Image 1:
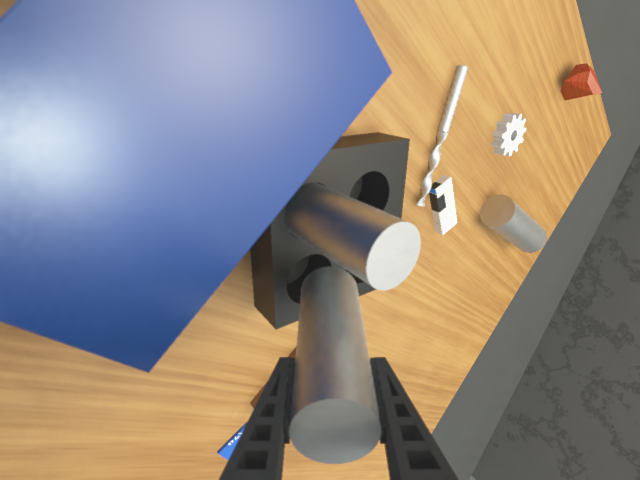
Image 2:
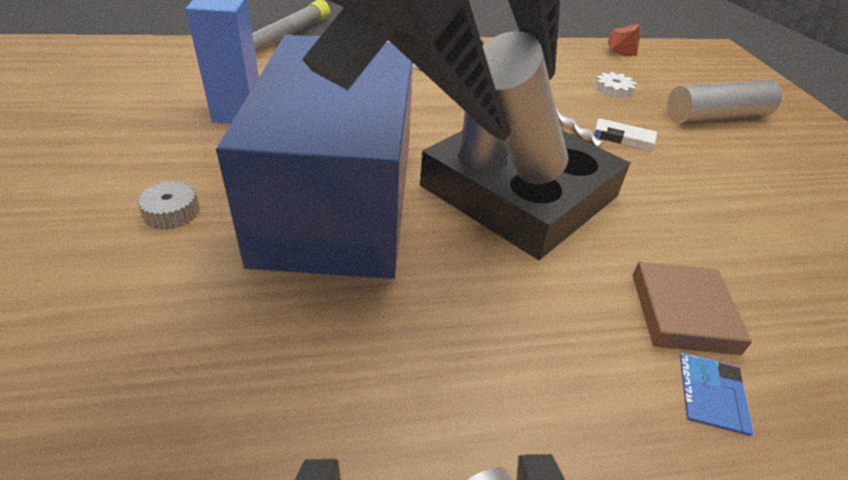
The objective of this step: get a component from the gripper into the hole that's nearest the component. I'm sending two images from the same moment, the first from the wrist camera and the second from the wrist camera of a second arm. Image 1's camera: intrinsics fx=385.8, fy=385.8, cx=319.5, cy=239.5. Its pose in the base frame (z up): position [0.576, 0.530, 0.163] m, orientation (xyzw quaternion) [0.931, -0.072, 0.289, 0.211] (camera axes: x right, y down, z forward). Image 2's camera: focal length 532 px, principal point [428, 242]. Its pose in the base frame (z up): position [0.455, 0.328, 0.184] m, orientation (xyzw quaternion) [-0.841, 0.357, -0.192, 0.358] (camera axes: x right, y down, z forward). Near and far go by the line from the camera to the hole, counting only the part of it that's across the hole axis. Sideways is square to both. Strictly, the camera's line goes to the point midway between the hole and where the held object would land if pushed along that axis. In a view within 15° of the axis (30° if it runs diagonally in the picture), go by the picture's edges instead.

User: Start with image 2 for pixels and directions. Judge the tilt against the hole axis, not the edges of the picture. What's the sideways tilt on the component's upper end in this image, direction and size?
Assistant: Left, 16°
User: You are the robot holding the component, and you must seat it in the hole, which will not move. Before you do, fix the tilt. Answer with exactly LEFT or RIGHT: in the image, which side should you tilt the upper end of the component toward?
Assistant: RIGHT
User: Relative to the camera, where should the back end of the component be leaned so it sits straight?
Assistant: Away from the camera
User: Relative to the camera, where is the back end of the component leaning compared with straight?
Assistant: Toward the camera
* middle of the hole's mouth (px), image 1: [310, 279]
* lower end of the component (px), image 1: [329, 291]
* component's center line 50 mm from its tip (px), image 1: [332, 367]
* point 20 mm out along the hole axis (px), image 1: [334, 297]
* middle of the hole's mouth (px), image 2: [536, 187]
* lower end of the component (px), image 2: [540, 160]
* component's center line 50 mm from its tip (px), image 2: [520, 101]
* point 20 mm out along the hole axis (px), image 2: [544, 154]
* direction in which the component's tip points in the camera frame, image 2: [0.35, 0.36, 0.87]
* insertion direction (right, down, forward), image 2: [-0.07, 0.74, 0.67]
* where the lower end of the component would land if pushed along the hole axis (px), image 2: [534, 186]
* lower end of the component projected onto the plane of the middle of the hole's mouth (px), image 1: [310, 277]
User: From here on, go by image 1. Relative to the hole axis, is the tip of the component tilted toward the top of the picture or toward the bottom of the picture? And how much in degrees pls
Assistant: up, 24°
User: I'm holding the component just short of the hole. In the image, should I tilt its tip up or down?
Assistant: Down
